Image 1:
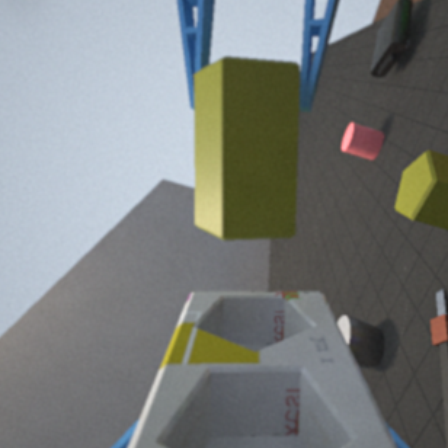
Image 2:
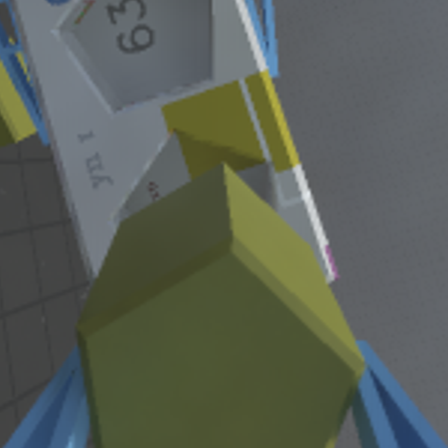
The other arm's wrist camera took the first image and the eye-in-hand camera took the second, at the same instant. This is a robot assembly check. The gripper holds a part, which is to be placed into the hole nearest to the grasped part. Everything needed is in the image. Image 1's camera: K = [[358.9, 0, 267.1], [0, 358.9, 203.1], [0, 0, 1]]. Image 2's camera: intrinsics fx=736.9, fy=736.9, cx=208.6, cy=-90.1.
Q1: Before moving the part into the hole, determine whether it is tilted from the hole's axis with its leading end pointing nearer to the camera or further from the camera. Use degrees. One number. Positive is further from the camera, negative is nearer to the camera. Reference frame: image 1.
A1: -2.2

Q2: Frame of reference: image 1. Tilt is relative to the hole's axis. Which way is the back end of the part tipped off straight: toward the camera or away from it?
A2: The back end is tipped away from the camera.

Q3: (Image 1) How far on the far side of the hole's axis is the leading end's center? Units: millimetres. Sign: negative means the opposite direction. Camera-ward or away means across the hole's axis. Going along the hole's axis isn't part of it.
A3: 2.0

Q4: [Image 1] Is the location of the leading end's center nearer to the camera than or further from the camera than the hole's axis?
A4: Further

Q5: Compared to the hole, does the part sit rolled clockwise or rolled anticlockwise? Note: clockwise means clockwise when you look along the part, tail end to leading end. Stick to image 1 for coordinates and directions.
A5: Clockwise
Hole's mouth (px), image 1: (254, 316)
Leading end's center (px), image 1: (250, 230)
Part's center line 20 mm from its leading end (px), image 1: (250, 162)
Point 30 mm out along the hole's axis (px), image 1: (256, 220)
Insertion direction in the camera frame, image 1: [-0.02, 0.99, 0.17]
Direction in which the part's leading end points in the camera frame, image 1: [-0.02, 0.99, 0.13]
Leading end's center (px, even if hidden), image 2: (211, 264)
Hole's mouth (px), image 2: (200, 220)
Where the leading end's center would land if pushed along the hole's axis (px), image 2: (211, 227)
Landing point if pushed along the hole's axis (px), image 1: (249, 313)

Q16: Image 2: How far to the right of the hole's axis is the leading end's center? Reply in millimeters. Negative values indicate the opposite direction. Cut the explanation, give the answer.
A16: 2.3

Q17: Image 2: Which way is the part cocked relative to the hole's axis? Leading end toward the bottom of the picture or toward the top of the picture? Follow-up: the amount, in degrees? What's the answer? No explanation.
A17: 2.0 degrees up

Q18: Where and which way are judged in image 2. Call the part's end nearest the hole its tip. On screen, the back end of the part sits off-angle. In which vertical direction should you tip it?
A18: Up
